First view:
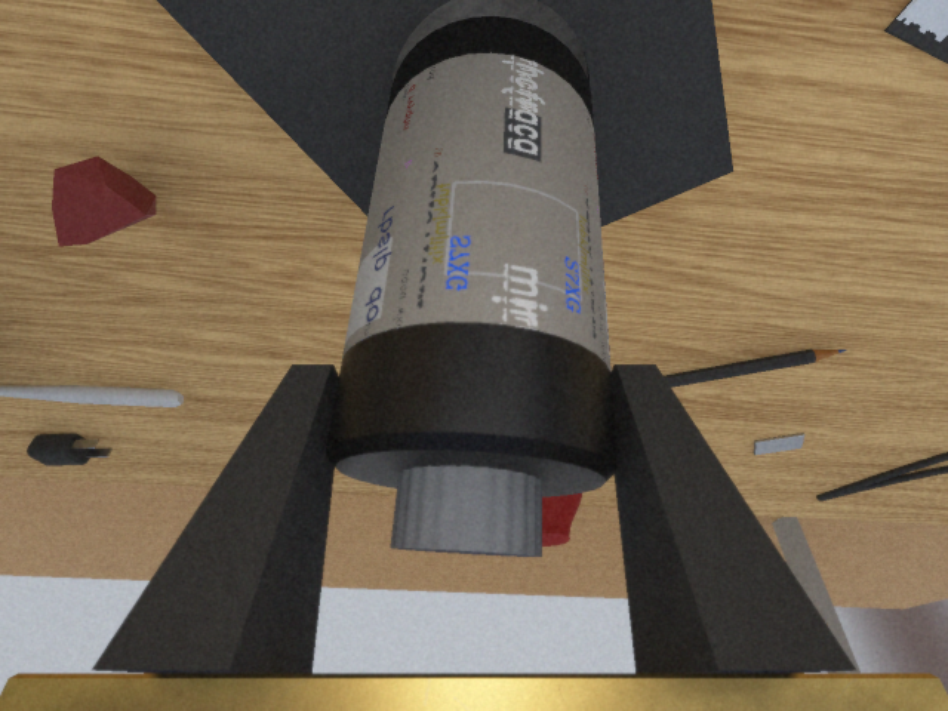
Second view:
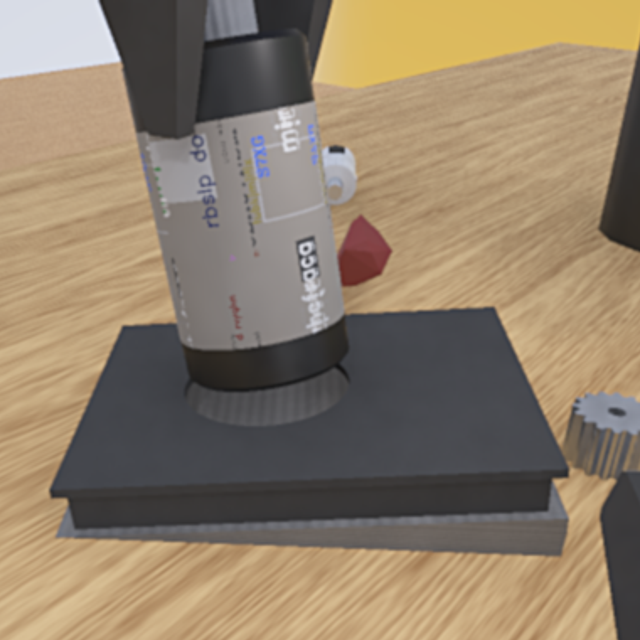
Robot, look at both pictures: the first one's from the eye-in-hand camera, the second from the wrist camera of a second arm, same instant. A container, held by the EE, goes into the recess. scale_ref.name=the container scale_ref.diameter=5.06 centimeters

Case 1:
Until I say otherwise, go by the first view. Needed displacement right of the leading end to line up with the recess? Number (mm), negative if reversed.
0.2

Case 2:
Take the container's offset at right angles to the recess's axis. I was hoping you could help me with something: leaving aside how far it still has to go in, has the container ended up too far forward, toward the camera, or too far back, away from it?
forward

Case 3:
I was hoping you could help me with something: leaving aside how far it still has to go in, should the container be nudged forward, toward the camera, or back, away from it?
back

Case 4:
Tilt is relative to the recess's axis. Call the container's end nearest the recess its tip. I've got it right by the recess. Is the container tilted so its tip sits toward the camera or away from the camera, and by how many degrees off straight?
Tip toward the camera, 9°

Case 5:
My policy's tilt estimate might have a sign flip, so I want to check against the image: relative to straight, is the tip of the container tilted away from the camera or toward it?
The tip is tilted toward the camera.

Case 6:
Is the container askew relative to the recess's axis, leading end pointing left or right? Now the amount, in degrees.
Right, 6°

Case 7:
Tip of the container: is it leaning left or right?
Right.
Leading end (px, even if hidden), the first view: (490, 116)
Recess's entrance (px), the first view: (490, 108)
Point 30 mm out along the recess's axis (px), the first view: (496, 178)
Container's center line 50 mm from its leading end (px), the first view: (481, 282)
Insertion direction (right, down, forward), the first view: [-0.03, -0.83, 0.55]
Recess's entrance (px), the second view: (266, 383)
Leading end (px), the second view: (269, 365)
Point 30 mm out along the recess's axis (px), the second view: (258, 294)
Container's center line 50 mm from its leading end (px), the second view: (240, 201)
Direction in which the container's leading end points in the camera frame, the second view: [0.16, 0.91, 0.39]
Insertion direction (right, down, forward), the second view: [0.06, 0.84, 0.54]
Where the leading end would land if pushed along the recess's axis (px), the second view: (271, 384)
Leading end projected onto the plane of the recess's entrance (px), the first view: (489, 102)
